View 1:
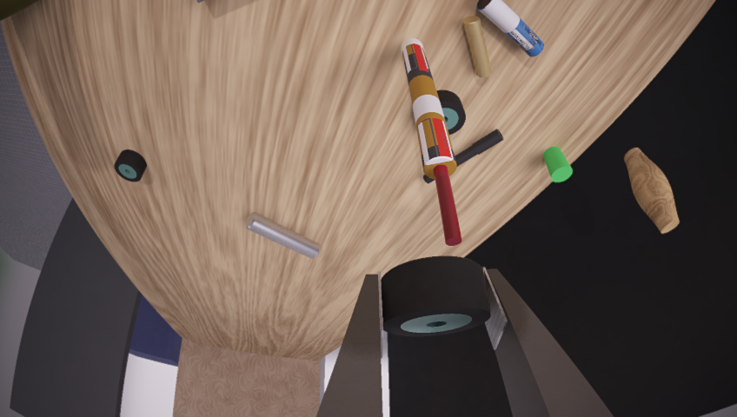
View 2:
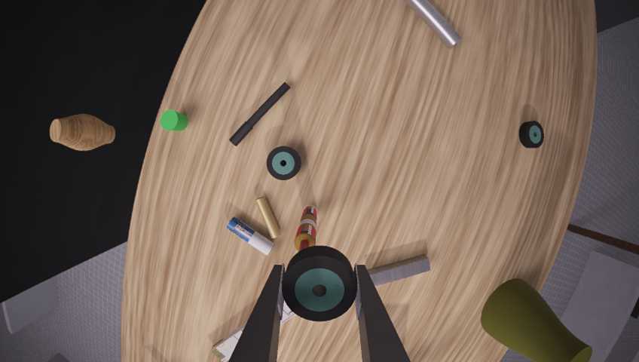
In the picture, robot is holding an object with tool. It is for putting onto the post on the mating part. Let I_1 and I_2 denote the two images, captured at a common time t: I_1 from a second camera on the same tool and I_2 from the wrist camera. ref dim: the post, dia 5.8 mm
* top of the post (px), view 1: x=453, y=241
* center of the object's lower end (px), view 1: x=431, y=277
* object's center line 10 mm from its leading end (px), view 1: x=435, y=308
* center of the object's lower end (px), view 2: x=319, y=276
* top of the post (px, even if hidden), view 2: x=301, y=262
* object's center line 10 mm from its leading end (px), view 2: x=319, y=285
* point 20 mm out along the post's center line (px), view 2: x=298, y=278
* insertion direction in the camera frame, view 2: [0.00, -0.09, 1.00]
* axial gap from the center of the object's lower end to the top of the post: 13.5 mm
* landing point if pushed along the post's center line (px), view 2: x=319, y=265
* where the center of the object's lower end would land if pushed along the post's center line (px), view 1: x=427, y=240
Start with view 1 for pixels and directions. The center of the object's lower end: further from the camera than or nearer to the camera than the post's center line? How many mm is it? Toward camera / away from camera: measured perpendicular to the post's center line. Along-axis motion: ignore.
nearer, 3.9 mm
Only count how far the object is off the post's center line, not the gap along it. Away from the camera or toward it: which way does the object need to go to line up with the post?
away
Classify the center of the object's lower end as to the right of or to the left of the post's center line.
left
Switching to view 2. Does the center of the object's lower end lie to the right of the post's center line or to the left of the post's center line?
right
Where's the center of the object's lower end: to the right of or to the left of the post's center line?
right
